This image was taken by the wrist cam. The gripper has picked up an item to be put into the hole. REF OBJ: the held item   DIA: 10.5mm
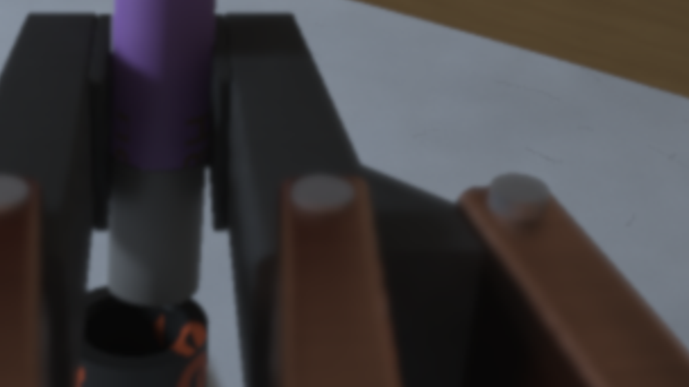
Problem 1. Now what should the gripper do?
Tilt the item's rear end 2° to the left and 5° nearer to the camera, pivoting on its tip. Move the item 2.3 mm to the left and 4.8 mm nearer to the camera. Then guide it straight in.
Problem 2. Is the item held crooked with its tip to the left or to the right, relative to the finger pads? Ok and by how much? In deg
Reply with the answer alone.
2° left
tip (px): (153, 285)
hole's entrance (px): (133, 323)
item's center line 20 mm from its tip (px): (160, 120)
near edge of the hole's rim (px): (132, 353)
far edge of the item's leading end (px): (152, 265)
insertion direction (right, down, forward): [0.00, 0.92, 0.40]
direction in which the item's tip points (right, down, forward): [-0.04, 0.95, 0.32]
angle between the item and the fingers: 95°
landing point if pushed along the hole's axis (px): (153, 299)
